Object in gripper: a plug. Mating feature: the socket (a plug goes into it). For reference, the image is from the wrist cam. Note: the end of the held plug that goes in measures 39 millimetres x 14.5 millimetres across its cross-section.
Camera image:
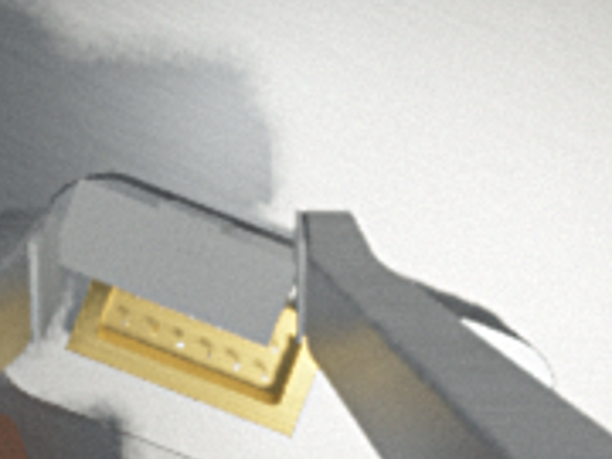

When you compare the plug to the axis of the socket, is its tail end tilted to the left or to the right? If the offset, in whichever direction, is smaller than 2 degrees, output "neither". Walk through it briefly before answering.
Leading end at (197, 252)
20 mm back along its center line: (176, 260)
If it were straight, that would be at (189, 266)
The difference has a component of 12.9 px to the left
At about 5.8 px/mm, that's 12.9 / 5.8 = 2.2 mm
Its tail end leans asin(2.2 / 20) = 6° that way, so its leading end points to the right
So: left

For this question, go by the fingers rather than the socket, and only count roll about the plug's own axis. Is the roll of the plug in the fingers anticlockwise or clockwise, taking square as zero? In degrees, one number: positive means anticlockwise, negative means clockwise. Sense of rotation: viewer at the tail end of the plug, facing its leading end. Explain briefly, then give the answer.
Across its leading end, its midline runs from (184, 287) to (210, 216)
Square in the fingers, that would run from (197, 290) to (197, 214)
So it's rolled about 21° clockwise
So: -21

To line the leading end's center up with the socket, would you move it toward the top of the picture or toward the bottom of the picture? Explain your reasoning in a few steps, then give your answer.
Leading end at (197, 252), socket at (199, 338)
Gap along the axis ≈ 7.2 mm
Pushed straight in, it lands at (200, 247)
Its miss has a component of 90.5 px toward the top of the picture
Scale that way ≈ 5.04 px/mm
Offset = 90.5 / 5.04 = 18.0 mm
So: down

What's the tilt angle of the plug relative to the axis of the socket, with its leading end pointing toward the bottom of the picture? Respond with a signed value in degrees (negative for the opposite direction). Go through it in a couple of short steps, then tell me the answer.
Leading end at (197, 252)
20 mm back along its center line: (176, 260)
If it were straight, that would be at (189, 266)
The difference has a component of 5.7 px toward the top of the picture
At about 5.81 px/mm, that's 5.7 / 5.81 = 1.0 mm
Its tail end leans asin(1.0 / 20) = 3° that way, so its leading end points toward the bottom of the picture
So: 3
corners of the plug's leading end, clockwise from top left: (118, 180), (305, 253), (278, 325), (91, 250)
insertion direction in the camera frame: [0.00, 0.00, 1.00]
